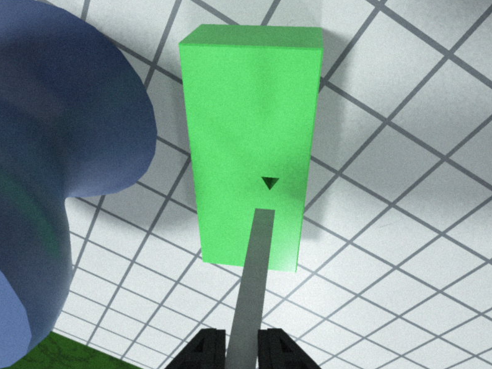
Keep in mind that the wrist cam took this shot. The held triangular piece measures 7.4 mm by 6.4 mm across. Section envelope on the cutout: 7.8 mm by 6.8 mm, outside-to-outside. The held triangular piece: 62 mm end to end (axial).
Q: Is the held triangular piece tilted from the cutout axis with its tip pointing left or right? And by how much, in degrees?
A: 0°

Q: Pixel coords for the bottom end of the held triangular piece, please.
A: (265, 213)

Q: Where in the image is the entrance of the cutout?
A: (270, 181)

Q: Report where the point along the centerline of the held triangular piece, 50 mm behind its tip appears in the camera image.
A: (245, 339)

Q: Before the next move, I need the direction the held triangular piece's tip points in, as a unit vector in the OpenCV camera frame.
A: [0.15, -0.58, 0.80]

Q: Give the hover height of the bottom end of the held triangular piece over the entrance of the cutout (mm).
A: 20 mm

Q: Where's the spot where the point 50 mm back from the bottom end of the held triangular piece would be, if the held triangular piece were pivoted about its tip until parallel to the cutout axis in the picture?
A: (244, 339)

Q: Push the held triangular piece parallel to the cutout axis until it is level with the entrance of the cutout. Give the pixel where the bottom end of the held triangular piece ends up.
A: (270, 181)

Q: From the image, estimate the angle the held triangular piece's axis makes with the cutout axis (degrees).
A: 0°
